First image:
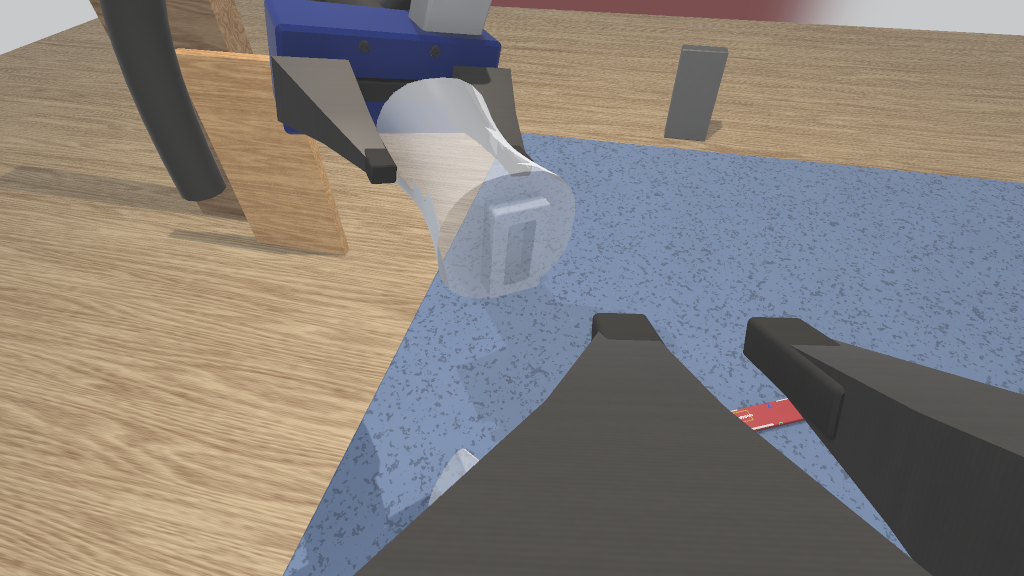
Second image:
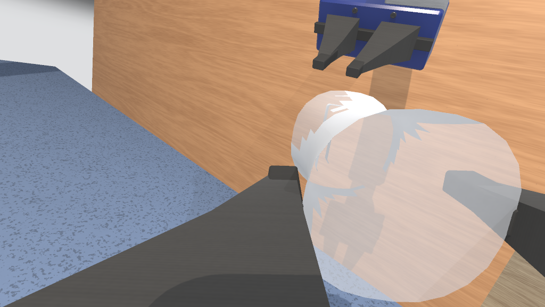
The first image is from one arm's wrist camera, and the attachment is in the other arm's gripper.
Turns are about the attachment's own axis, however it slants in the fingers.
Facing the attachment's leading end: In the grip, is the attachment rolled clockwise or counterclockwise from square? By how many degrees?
counterclockwise, 7°

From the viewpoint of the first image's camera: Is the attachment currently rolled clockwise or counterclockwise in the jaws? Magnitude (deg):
counterclockwise, 7°
